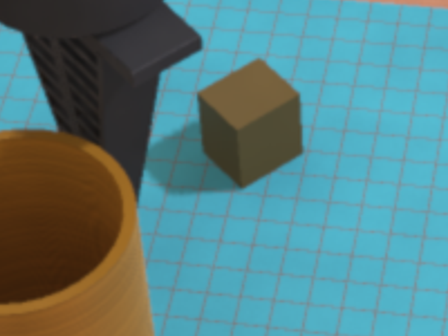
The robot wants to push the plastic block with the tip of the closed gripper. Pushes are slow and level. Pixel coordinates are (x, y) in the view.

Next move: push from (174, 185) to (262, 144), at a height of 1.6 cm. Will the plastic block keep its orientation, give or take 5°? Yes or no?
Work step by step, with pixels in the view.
In the view, it goes mostly right.
The center of mass is at (250, 123).
The push's line passes below the center of mass.
Pushing right, below the center of mass, turns it counterclockwise.
Answer: No
